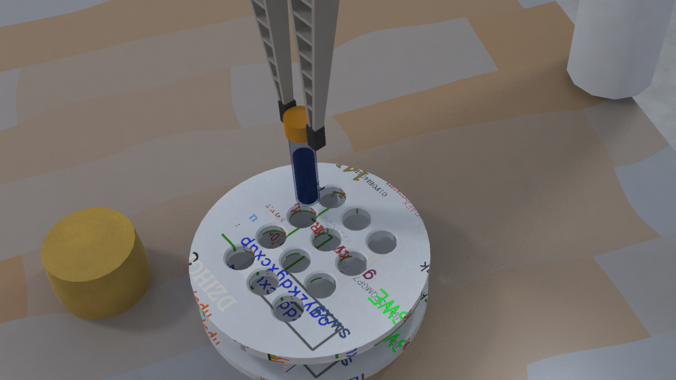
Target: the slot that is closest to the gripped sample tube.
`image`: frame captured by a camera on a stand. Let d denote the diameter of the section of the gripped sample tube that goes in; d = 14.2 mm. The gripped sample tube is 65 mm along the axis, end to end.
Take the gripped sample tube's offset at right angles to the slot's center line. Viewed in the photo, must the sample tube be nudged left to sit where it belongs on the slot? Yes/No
Yes
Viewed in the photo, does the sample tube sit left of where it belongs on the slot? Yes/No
No
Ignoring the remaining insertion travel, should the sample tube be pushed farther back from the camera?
No.
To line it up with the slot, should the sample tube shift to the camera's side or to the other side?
the camera's side
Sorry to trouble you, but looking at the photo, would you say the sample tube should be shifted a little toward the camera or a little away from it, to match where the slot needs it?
toward
